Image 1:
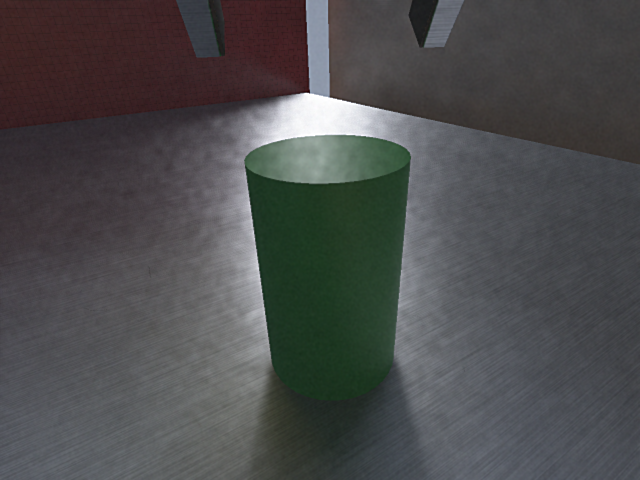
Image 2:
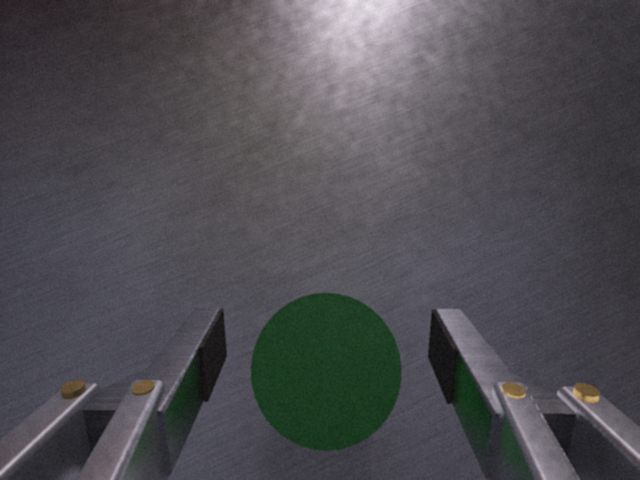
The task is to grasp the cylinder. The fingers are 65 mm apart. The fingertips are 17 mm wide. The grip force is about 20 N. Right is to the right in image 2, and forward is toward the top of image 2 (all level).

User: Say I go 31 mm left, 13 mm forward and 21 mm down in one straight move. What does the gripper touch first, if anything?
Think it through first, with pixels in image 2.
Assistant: Path of the gripper's tip: (327, 332) to (243, 301)
Height above the table: 136 mm to 116 mm
Nothing is in the way.
Answer: Nothing
